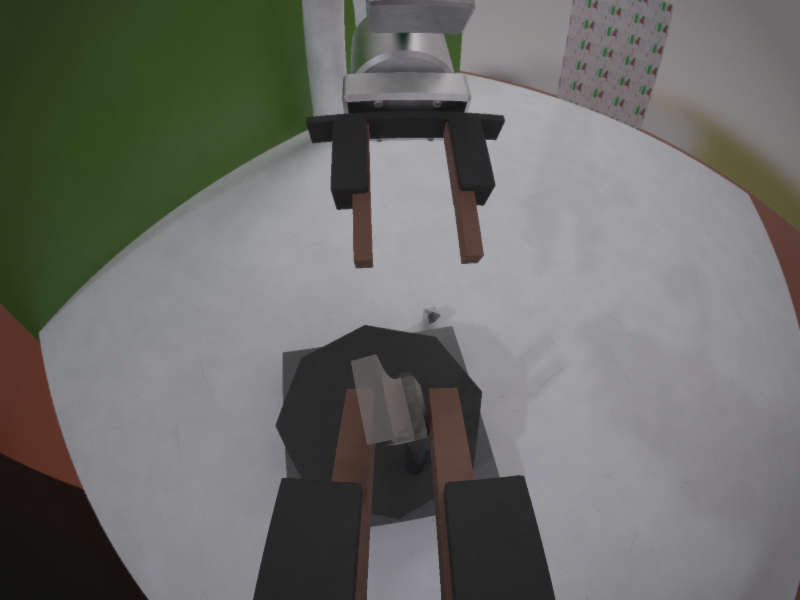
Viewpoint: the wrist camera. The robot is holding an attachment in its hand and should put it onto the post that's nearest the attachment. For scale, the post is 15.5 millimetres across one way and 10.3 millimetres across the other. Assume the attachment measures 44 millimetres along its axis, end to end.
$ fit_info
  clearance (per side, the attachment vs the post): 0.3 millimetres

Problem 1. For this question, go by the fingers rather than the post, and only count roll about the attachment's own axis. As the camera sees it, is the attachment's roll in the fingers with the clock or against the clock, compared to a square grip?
against the clock

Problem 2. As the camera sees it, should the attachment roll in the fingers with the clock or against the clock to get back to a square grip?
with the clock

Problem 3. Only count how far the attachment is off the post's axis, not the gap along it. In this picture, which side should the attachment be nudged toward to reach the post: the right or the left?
It should be nudged toward the right.

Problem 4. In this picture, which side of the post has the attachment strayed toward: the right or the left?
It has strayed toward the left.

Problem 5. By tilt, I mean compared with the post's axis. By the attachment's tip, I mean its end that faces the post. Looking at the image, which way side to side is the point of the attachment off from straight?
Right

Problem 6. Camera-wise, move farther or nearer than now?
Farther

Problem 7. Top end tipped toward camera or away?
toward
